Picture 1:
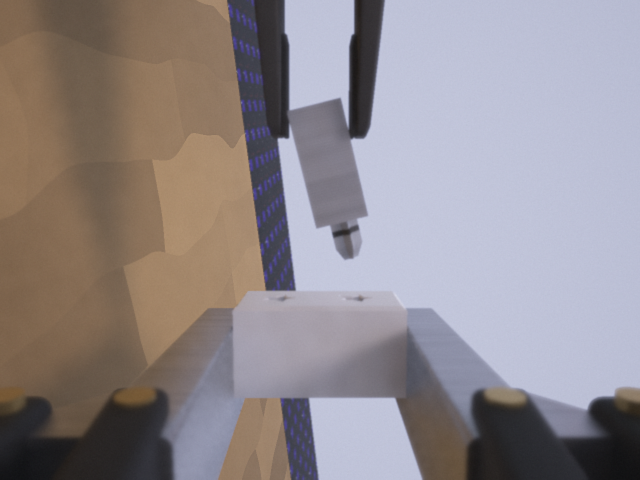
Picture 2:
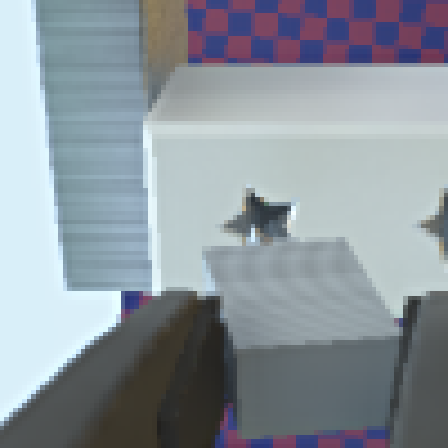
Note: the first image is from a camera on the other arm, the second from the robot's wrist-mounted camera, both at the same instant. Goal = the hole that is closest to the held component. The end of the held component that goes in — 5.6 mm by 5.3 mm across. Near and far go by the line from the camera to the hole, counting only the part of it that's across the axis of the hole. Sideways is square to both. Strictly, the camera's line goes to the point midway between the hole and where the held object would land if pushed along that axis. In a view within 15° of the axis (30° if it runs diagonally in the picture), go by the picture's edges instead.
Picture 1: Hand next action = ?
Tilt the held component's back end 13.5 degrees right and 6.1 degrees away from the camera, pivoting on its tip. Shift the held component 0.9 mm right and 1.0 mm away from the camera. Then push it straight in.
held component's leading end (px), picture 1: (350, 257)
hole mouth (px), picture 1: (354, 297)
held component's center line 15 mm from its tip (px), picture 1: (332, 182)
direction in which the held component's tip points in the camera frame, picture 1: [0.24, 0.95, 0.18]
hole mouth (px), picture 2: (262, 226)
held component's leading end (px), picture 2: (261, 252)
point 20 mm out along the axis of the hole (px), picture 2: (228, 329)
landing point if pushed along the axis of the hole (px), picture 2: (274, 214)
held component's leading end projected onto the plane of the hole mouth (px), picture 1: (350, 298)
